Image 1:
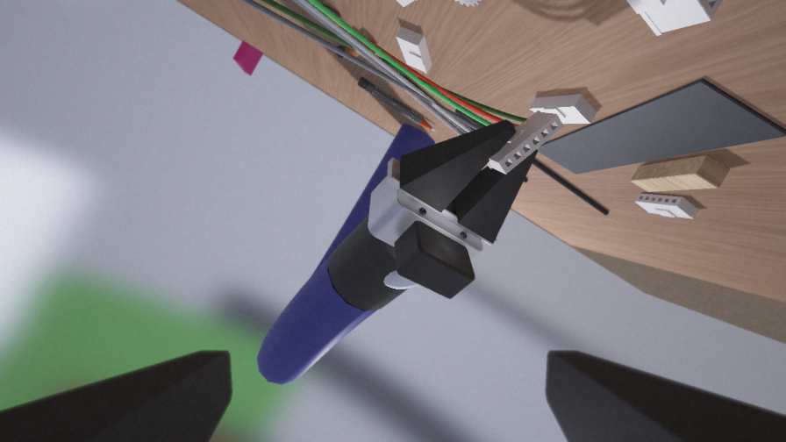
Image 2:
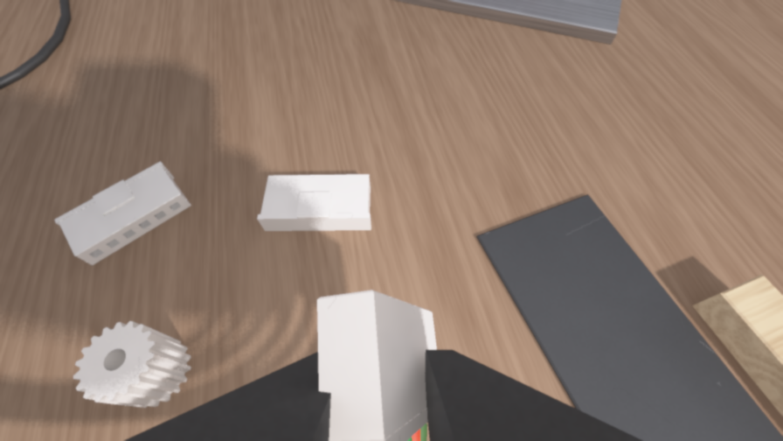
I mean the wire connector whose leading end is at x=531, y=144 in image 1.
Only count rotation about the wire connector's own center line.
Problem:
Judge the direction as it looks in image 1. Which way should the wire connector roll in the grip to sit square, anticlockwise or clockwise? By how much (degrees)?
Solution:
17.6 degrees anticlockwise

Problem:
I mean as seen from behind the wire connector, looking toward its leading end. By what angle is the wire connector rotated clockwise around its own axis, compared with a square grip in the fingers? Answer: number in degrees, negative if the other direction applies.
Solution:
-17.6
